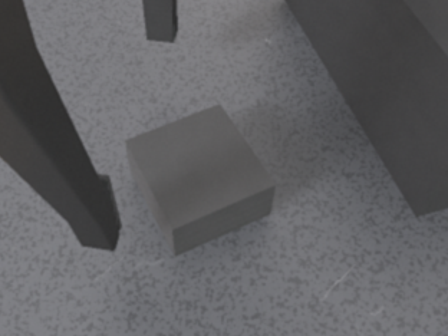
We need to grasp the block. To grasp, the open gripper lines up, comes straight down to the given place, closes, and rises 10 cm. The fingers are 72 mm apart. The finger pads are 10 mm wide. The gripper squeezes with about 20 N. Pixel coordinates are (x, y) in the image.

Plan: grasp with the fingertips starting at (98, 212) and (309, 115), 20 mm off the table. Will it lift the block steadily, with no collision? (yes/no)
no
